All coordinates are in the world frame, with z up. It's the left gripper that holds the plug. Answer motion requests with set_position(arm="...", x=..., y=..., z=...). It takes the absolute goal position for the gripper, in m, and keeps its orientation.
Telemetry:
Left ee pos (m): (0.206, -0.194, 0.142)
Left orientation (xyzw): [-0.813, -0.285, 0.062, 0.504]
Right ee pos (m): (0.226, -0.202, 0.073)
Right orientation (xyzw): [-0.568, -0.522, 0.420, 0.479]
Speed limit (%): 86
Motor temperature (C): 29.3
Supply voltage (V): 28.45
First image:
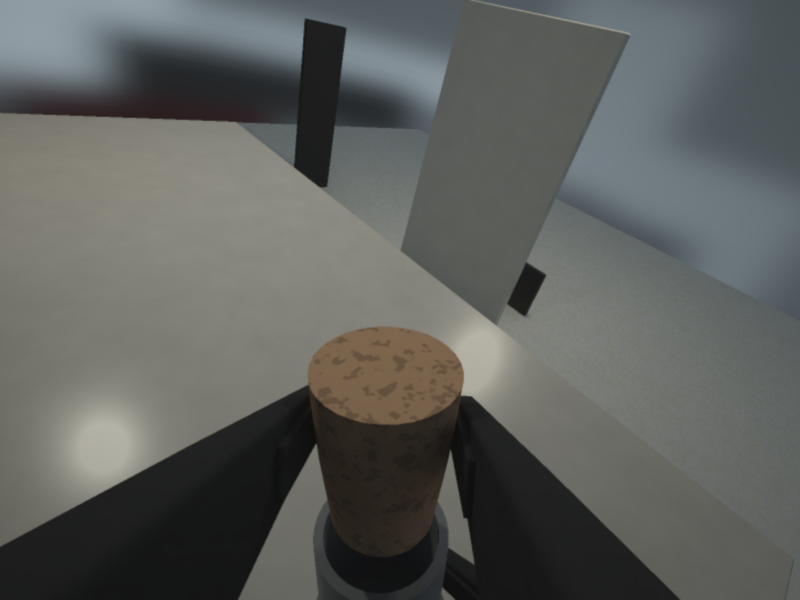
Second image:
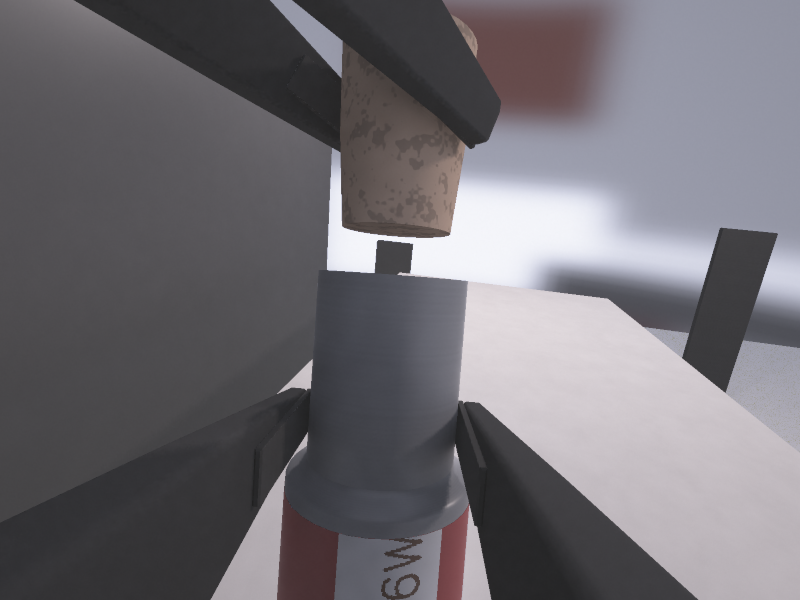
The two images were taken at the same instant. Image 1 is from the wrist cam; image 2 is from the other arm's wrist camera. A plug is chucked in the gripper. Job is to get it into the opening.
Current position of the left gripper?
(0.206, -0.194, 0.142)
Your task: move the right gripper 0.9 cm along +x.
set_position(arm="right", x=0.235, y=-0.202, z=0.073)
